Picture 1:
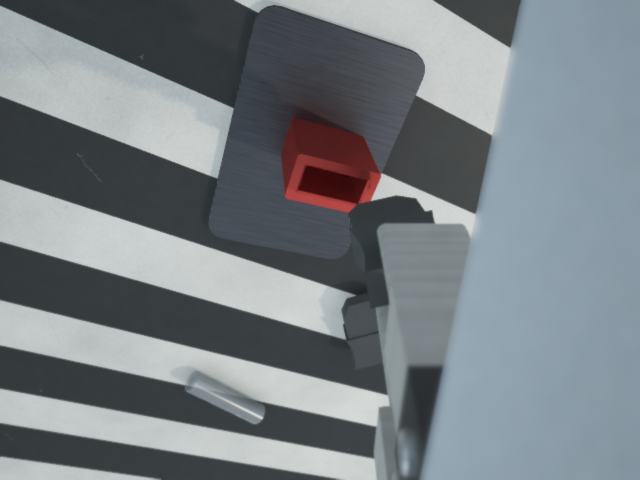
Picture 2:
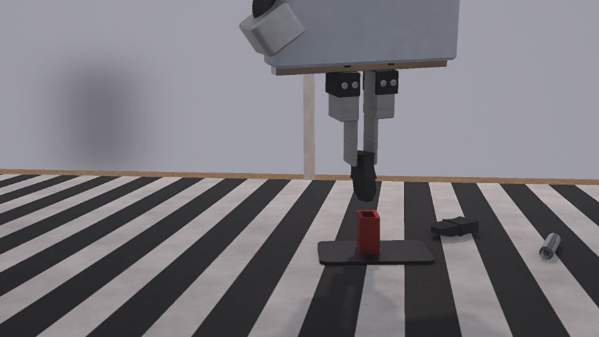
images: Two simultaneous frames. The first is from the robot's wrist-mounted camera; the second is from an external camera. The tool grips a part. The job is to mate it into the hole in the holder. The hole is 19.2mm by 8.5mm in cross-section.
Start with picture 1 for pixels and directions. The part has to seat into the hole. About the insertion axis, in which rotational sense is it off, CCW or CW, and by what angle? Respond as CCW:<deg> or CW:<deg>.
CCW:28

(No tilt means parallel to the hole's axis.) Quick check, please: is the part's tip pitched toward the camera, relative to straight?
No

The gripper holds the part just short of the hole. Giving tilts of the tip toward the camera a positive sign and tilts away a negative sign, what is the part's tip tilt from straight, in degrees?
-6°

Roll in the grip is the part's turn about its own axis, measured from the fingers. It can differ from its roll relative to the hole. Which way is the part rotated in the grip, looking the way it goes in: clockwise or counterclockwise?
counterclockwise

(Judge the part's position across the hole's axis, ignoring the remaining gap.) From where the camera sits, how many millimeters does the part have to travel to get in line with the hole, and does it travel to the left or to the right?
10 mm, to the left

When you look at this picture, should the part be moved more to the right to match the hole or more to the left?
left

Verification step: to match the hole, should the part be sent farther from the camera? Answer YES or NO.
NO

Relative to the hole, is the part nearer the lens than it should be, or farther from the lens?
Farther
